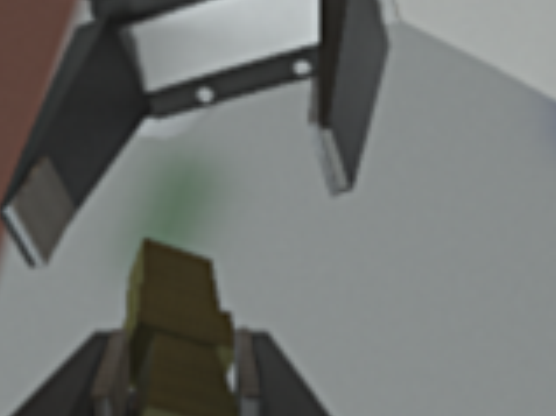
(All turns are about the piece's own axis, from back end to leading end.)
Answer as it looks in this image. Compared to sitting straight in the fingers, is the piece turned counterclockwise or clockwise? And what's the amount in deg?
clockwise, 21°
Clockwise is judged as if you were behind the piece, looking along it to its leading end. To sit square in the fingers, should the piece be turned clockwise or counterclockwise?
counterclockwise
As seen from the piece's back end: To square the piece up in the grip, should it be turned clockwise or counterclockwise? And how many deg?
counterclockwise, 21°
